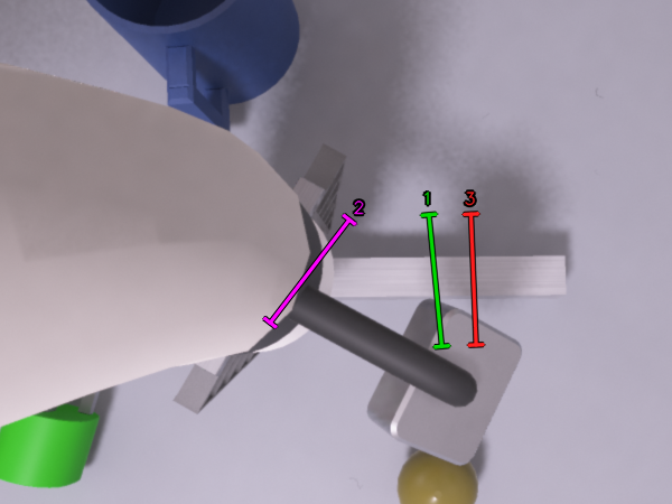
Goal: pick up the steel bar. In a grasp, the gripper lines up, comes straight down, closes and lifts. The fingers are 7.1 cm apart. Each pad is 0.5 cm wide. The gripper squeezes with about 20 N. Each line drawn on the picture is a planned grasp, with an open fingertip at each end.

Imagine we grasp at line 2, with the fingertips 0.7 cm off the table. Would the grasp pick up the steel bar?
No.
